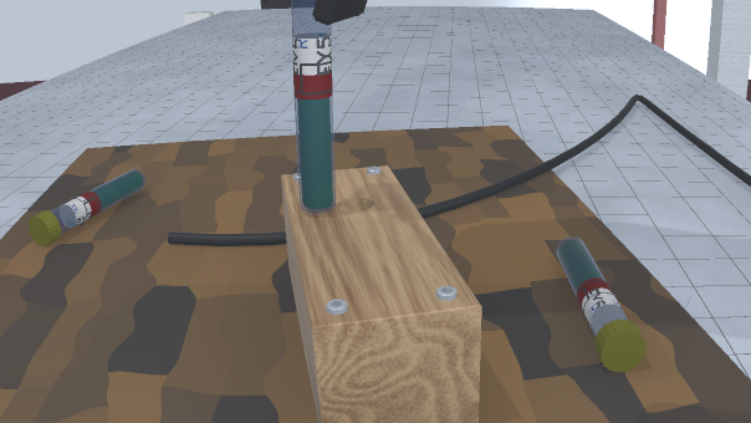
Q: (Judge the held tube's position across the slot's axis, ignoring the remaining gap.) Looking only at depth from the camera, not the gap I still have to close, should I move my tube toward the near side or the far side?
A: Toward the far side.
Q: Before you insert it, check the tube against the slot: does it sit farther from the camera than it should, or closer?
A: Closer
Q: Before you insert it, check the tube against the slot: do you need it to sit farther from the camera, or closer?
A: Farther
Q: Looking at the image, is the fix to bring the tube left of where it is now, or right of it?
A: The fix is to bring it right.
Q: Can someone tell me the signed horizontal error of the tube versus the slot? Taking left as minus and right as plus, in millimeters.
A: -10 mm
